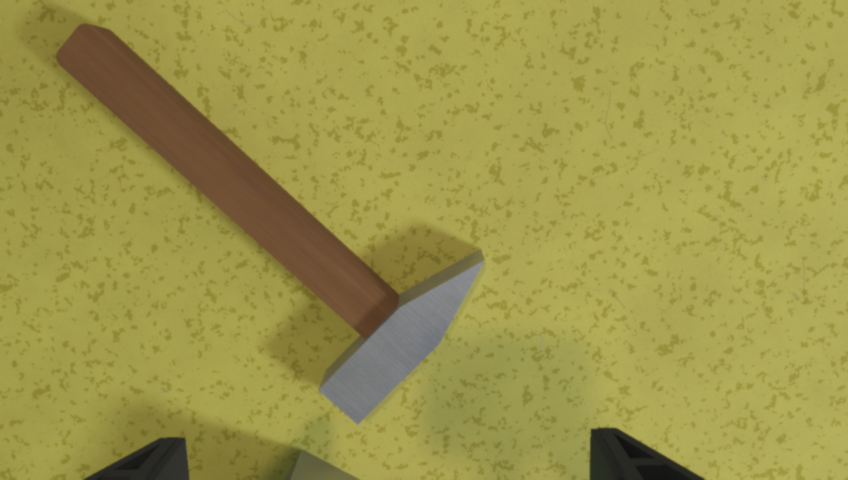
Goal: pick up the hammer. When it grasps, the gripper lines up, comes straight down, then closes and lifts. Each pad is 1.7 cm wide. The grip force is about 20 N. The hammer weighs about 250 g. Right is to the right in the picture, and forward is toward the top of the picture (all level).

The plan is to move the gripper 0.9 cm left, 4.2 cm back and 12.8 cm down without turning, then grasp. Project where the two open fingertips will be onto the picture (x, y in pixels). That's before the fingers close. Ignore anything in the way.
(279, 402) and (488, 398)

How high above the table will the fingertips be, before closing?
0.6 cm

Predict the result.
It slips out as the fingers close.

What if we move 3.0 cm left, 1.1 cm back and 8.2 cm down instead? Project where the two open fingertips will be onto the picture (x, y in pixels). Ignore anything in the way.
(185, 375) and (440, 369)

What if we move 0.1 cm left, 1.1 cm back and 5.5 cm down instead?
(250, 409) and (540, 403)
